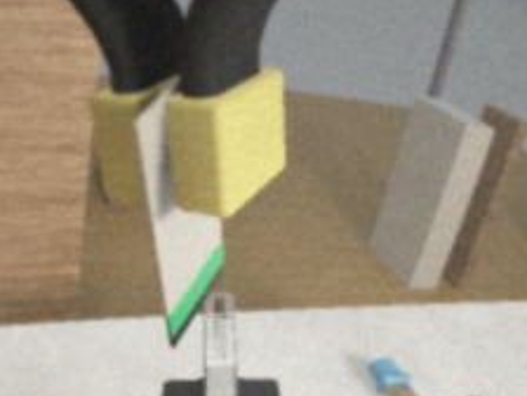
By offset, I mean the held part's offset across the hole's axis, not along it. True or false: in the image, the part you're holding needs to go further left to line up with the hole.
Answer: False

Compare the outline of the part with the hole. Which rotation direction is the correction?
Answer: Counterclockwise

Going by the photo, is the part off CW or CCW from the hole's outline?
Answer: It's off 29° CW.

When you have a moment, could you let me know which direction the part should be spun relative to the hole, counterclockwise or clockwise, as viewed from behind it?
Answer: Counterclockwise

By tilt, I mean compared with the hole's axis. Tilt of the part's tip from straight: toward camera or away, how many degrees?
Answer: Away, 21°
